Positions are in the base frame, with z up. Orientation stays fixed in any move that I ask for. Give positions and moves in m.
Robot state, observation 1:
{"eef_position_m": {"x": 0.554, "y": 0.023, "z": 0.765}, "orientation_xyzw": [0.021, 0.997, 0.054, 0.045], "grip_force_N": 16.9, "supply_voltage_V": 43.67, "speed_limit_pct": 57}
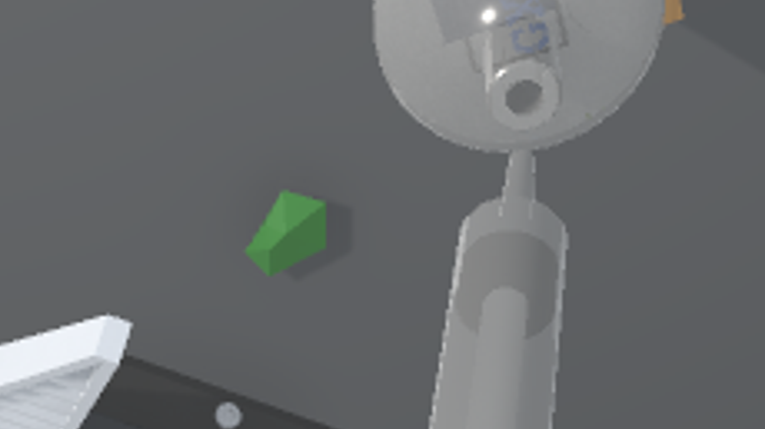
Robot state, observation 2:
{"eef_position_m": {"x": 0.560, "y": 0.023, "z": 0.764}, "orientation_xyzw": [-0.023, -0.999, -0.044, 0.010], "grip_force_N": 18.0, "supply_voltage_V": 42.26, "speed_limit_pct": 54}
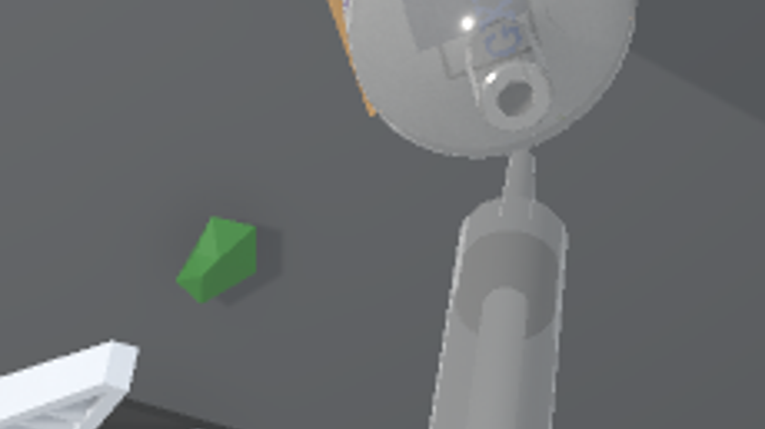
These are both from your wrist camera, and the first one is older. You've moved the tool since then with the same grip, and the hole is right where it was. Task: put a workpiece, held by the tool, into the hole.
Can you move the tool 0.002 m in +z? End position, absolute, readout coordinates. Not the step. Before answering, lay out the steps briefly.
Now at {"x": 0.560, "y": 0.023, "z": 0.764}
Move by {"x": 0.000, "y": 0.000, "z": 0.002}
x: 0.560 + 0.000 = 0.560
y: 0.023 + 0.000 = 0.023
z: 0.764 + 0.002 = 0.766
So: {"x": 0.560, "y": 0.023, "z": 0.766}

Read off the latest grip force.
18.0 N

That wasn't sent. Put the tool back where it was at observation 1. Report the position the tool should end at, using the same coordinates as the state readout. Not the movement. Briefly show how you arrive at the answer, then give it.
Now at {"x": 0.560, "y": 0.023, "z": 0.764}
Move by {"x": -0.006, "y": 0.000, "z": 0.001}
x: 0.560 - 0.006 = 0.554
y: 0.023 + 0.000 = 0.023
z: 0.764 + 0.001 = 0.765
So: {"x": 0.554, "y": 0.023, "z": 0.765}
